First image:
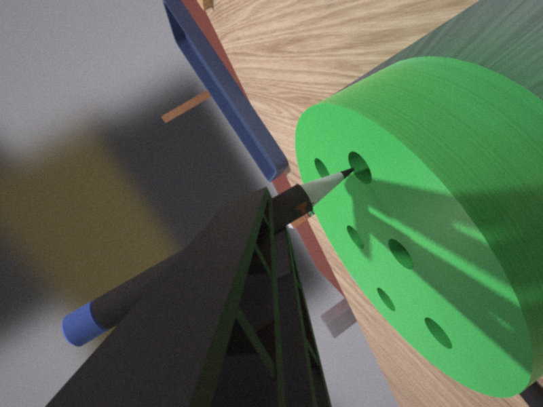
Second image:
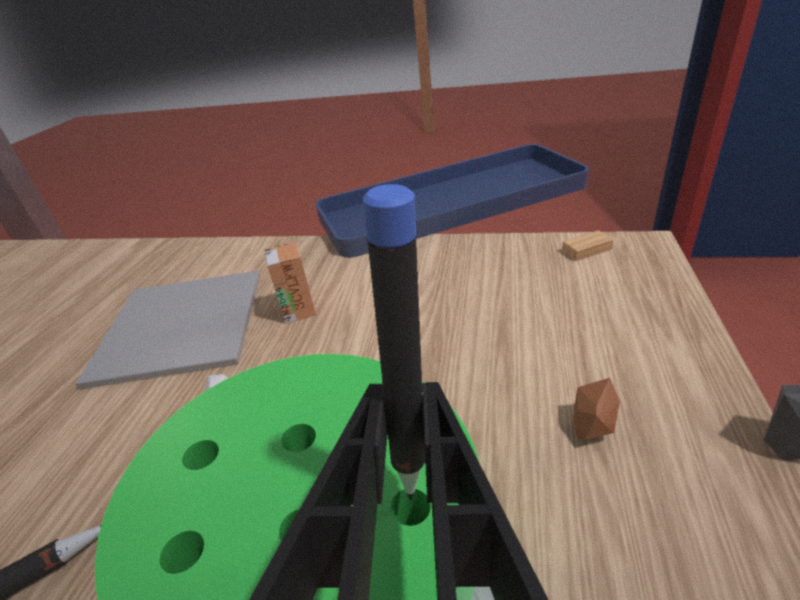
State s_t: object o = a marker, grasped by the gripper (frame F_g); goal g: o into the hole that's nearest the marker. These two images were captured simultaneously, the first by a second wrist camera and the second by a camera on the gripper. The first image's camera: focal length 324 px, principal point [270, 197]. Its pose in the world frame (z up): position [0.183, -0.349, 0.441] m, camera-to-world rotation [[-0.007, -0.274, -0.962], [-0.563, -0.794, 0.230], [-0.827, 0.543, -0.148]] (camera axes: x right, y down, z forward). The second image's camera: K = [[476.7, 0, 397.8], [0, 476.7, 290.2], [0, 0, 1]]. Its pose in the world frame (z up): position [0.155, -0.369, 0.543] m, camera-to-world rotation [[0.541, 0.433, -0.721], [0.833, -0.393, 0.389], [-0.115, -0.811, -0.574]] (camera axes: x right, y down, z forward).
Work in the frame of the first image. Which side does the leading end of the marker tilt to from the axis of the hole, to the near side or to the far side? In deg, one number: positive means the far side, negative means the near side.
-1.0

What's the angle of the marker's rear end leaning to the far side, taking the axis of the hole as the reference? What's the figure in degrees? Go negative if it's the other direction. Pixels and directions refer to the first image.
1.0

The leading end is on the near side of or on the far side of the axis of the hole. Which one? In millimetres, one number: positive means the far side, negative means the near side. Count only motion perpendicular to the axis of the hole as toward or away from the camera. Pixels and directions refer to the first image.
1.6
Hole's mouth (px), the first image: [359, 167]
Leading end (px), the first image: [353, 168]
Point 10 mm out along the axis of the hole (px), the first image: [336, 180]
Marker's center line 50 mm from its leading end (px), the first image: [235, 237]
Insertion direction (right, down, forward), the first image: [0.86, -0.48, 0.16]
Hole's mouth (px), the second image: [410, 506]
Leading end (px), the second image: [410, 499]
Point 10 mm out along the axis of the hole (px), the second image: [409, 488]
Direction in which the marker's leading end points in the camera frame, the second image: [0.06, 0.83, 0.55]
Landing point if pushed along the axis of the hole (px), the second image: [410, 501]
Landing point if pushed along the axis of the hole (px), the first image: [356, 167]
